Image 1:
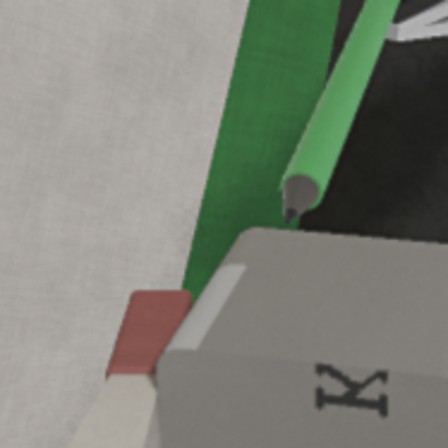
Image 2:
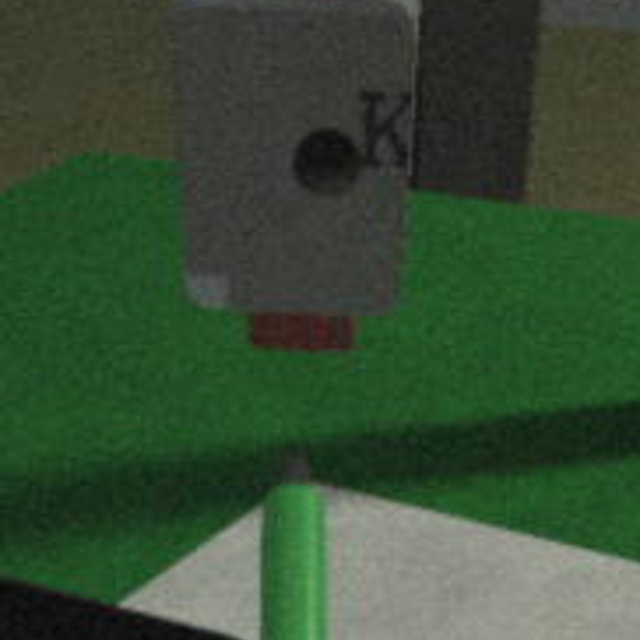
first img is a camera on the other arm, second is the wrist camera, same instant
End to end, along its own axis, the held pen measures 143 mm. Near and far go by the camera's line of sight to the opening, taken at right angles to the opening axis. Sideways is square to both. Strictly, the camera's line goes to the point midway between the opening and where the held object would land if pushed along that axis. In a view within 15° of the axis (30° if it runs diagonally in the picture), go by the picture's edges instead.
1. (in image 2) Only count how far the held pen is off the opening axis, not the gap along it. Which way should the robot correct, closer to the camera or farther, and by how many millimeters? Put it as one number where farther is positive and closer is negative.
-20.1 mm

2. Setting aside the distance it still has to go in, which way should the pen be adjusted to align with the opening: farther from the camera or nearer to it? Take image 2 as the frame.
Nearer
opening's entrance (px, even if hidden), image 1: (369, 296)
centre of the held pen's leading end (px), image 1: (287, 221)
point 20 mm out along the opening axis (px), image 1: (390, 241)
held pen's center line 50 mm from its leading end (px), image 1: (335, 110)
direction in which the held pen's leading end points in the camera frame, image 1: [-0.18, 0.46, -0.87]
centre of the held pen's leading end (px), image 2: (293, 446)
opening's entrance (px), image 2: (326, 164)
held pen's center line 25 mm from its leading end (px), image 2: (293, 583)
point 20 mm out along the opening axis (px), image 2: (315, 256)
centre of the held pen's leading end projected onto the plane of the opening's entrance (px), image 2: (309, 312)
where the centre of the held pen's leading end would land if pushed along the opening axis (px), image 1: (244, 295)

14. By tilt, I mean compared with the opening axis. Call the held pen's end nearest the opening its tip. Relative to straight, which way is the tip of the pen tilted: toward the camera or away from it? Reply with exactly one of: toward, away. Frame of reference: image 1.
away
